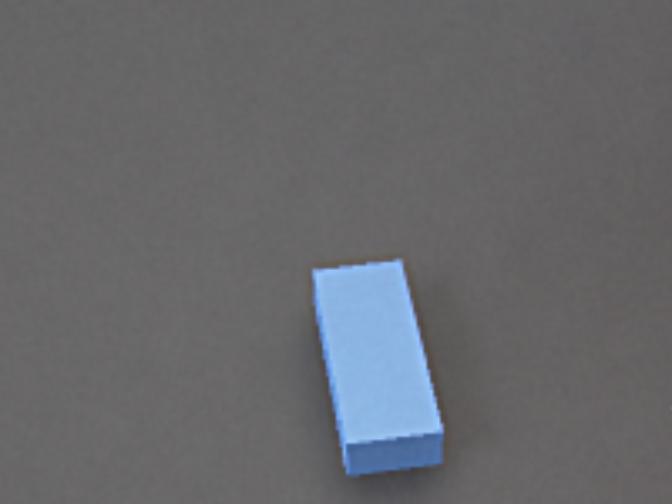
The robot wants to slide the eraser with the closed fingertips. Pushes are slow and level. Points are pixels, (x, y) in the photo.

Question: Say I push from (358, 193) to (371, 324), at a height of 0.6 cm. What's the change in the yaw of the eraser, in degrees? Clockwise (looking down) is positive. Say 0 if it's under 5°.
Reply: 0
